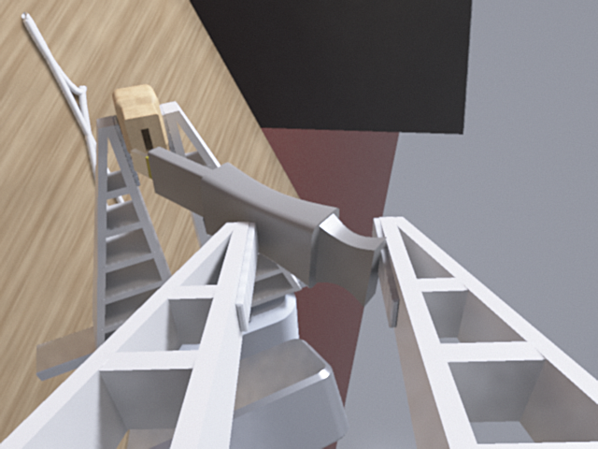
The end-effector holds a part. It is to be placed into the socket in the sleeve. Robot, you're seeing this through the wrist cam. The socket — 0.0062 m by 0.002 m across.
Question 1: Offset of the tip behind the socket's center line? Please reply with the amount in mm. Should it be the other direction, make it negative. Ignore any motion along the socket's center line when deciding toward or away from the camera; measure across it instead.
-0.3

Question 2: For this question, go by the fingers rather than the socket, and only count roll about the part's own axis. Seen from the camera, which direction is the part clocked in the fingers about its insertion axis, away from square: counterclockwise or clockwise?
clockwise

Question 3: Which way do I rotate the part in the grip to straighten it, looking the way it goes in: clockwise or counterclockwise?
counterclockwise

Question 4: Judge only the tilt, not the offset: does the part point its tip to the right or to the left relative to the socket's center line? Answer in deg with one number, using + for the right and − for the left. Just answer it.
-32

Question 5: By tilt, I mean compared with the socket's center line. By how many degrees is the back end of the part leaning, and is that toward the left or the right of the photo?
32°, toward the right.

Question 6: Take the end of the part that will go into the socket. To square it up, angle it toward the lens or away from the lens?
Away from the lens
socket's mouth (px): (147, 140)
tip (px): (134, 159)
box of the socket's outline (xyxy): [140, 128, 154, 151]
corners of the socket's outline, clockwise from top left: (140, 129), (148, 128), (154, 150), (146, 151)
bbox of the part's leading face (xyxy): [129, 148, 138, 170]
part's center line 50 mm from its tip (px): (307, 241)
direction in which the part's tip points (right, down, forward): [-0.82, -0.38, 0.43]
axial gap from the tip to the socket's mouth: 11.1 mm
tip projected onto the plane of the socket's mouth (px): (129, 142)
